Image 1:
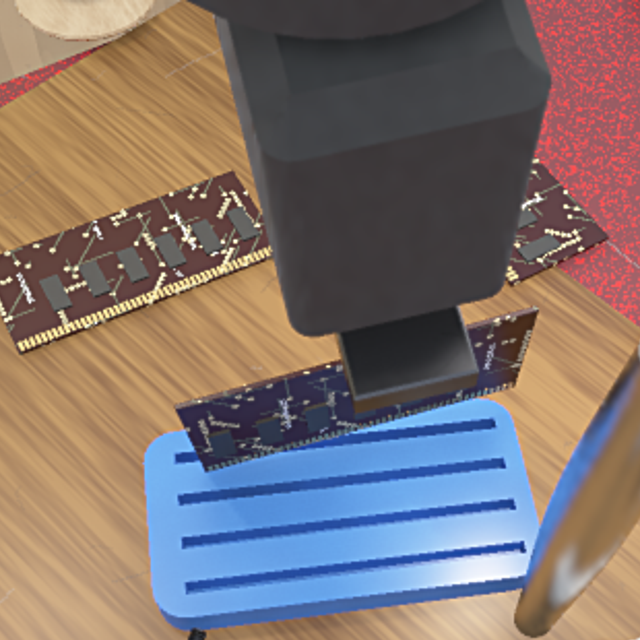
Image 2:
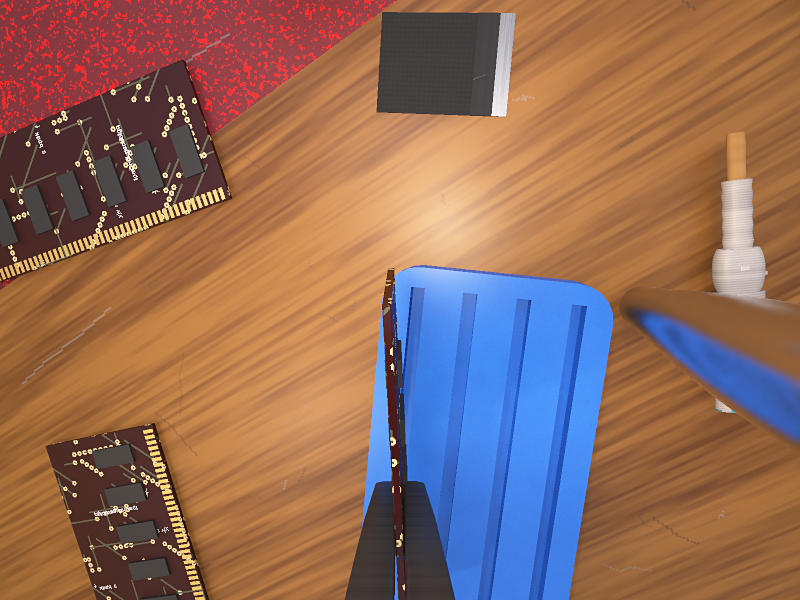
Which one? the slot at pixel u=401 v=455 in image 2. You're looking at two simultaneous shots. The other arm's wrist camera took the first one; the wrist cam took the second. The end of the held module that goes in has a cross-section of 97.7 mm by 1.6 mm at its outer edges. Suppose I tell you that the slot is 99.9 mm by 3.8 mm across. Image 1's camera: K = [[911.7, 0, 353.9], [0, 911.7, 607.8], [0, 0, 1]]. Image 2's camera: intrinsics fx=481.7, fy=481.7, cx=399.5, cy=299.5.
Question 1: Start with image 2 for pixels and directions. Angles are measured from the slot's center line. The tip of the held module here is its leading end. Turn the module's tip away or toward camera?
away
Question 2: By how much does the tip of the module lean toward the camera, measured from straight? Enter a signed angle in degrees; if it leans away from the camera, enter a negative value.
2°
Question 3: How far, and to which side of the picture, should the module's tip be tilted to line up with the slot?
9° to the right
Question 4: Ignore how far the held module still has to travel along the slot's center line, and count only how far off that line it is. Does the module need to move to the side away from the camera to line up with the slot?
Yes
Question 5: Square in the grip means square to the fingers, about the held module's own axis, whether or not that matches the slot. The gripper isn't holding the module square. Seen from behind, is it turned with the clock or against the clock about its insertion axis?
It's turned against the clock.
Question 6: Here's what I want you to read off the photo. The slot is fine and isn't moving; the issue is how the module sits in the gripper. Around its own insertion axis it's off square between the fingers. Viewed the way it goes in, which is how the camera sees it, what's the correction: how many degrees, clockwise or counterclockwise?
3 degrees clockwise
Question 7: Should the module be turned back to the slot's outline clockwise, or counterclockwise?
clockwise
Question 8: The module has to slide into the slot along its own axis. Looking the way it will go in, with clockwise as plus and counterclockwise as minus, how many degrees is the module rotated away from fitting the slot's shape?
-8°
